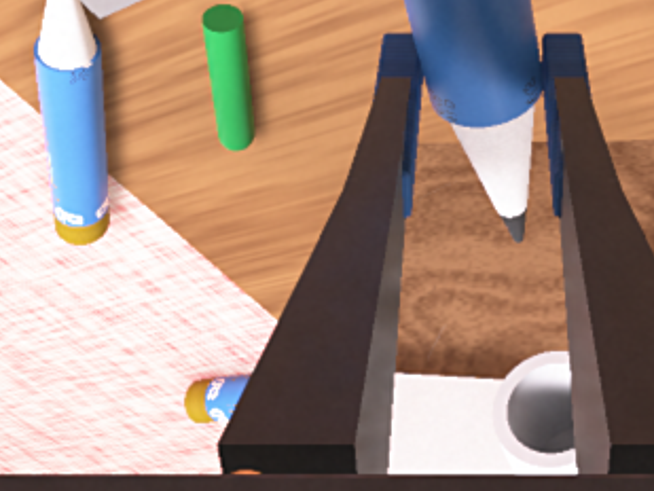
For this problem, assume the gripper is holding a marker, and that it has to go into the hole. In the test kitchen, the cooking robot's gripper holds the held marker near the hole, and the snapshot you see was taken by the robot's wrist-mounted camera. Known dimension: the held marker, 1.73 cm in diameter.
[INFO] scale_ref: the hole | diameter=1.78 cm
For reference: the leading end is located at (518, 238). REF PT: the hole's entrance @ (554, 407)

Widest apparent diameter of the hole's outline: 99 px
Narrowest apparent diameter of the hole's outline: 87 px
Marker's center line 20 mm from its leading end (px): (501, 157)
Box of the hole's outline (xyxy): [506, 363, 603, 453]
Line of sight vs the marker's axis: 40 degrees
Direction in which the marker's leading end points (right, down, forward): [0.16, 0.74, 0.65]
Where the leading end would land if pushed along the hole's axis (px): (557, 342)
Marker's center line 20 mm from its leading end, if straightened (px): (490, 161)

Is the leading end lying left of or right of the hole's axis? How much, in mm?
5 mm right

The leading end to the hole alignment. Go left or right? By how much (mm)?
5 mm left

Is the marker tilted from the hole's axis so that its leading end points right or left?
Left

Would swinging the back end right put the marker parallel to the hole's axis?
No

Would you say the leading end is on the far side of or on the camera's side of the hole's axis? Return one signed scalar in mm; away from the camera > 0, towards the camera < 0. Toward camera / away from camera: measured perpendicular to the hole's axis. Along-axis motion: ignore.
13

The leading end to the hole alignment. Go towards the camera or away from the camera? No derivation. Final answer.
Towards
